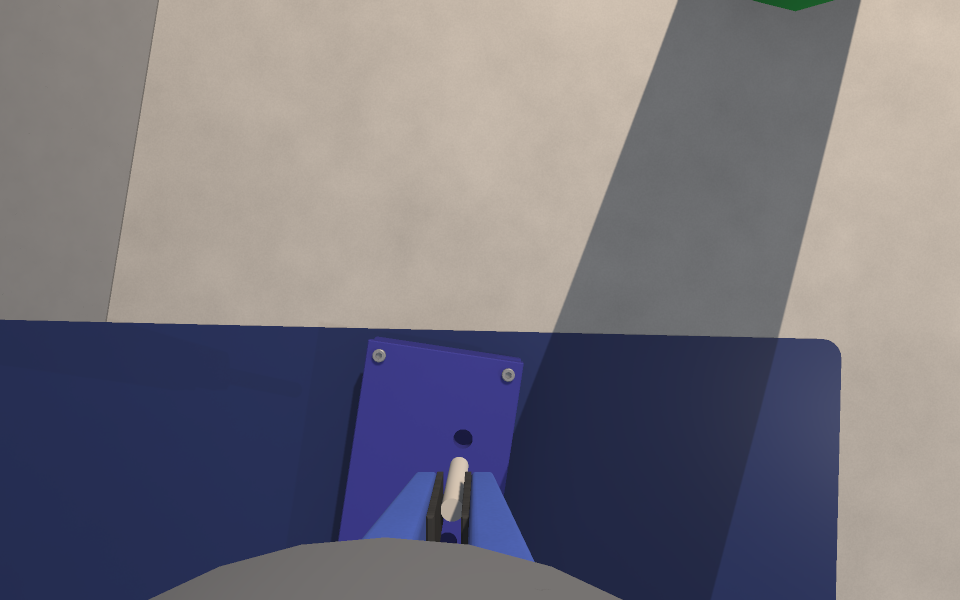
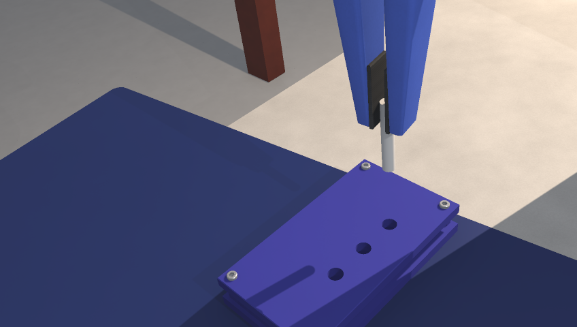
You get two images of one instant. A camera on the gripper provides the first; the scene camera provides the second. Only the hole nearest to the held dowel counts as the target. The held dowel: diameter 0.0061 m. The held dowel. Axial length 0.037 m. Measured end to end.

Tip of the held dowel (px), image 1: [459, 466]
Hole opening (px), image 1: [462, 439]
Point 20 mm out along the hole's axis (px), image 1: [461, 453]
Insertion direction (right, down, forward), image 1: [0.00, 0.00, 1.00]
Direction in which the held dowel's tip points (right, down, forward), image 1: [0.01, 0.00, 1.00]
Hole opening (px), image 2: [389, 224]
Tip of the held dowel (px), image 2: [388, 168]
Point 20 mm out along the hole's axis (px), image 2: [388, 195]
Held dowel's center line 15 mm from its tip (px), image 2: [387, 142]
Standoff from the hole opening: 37.2 mm
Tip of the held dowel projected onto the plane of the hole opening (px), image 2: [389, 223]
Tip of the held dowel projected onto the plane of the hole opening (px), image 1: [462, 437]
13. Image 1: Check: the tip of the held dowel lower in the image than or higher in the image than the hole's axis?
Higher
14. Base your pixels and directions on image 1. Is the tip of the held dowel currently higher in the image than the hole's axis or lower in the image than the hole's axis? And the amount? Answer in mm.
Higher, 0.6 mm
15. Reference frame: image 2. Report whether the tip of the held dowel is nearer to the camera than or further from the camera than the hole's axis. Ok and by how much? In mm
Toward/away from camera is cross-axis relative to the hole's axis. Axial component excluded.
Further, 0.6 mm
